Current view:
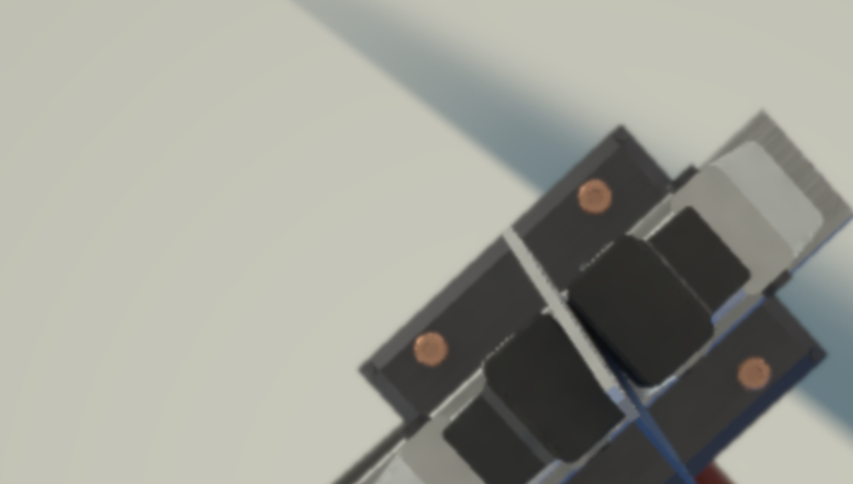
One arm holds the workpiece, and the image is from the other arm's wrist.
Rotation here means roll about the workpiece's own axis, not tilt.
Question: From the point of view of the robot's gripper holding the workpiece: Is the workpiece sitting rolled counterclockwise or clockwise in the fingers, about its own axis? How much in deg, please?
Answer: 8° counterclockwise
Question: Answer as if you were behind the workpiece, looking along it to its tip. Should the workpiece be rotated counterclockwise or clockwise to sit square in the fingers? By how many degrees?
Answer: 8° clockwise
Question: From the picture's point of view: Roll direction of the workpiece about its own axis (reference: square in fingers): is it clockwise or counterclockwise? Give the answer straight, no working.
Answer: Clockwise
